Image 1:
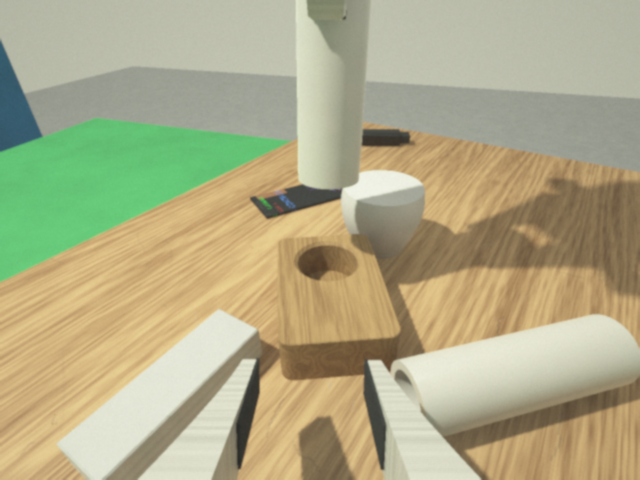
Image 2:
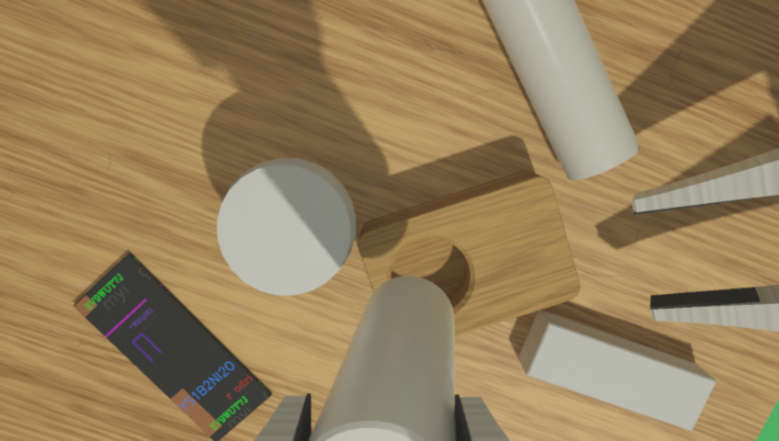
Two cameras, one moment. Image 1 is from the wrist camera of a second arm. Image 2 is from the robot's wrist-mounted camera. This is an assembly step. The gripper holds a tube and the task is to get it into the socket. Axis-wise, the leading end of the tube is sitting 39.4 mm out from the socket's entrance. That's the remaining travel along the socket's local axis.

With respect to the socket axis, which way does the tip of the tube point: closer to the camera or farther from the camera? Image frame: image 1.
Closer
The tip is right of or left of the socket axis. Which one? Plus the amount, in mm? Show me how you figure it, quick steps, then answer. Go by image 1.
Tip at (328, 178), socket at (327, 259)
Gap along the axis ≈ 39.4 mm
Pushed straight in, it lands at (328, 248)
Its miss has a component of 0.7 px right
Scale that way ≈ 1.96 px/mm
Offset = 0.7 / 1.96 = 0.4 mm
=> 0.4 mm right
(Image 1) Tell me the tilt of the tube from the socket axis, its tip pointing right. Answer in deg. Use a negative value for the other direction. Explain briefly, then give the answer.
Tip at (328, 178)
50 mm back along its center line: (331, 57)
If it were straight, that would be at (329, 58)
The difference has a component of 2.8 px right
At about 2.56 px/mm, that's 2.8 / 2.56 = 1.1 mm
Its back end leans asin(1.1 / 50) = 1° that way, so its tip points left
=> -1
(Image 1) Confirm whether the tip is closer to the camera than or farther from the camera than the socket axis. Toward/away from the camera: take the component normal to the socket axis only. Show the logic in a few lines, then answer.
Image 1: tip at (328, 178), socket at (327, 259)
Image 2: tip at (409, 319), socket at (430, 278)
Let g be the gap along the axis, d the offset away from image 1's camera, and s the offset to the right in image 1
s ≈ 0.4 mm
In image 1 it looks 37.4 mm out along the axis: 0.8 g + 0.6 d = 37.4
In image 2 it looks -9.7 mm across the axis (right is positive): -1.0 d + 0.05 s = -9.7
Solving: g = 39.5 mm, d = 9.7 mm
=> Farther
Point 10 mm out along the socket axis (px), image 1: (327, 243)
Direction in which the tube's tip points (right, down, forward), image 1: [-0.01, 0.87, 0.49]
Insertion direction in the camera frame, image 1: [0.01, 0.82, 0.58]
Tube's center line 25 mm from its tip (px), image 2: (402, 351)
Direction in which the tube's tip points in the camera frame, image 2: [0.10, -0.19, 0.98]
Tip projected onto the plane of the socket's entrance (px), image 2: (405, 282)
